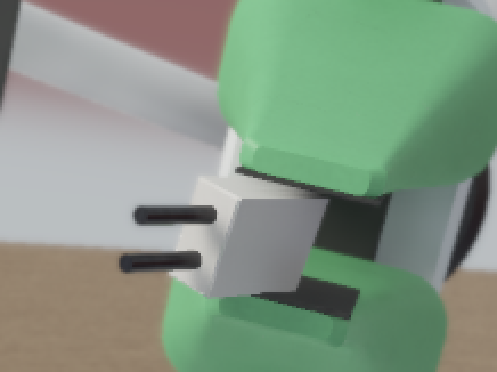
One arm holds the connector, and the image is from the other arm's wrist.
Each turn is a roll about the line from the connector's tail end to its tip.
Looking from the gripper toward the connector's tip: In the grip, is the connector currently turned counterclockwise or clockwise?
Counterclockwise
